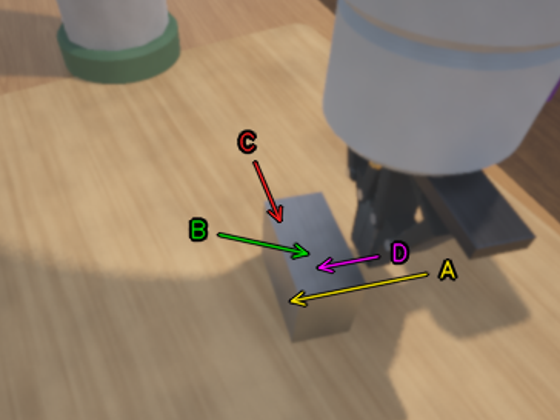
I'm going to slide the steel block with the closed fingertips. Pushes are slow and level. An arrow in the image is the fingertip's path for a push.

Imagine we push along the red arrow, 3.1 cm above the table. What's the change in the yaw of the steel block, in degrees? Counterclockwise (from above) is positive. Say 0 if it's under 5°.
6
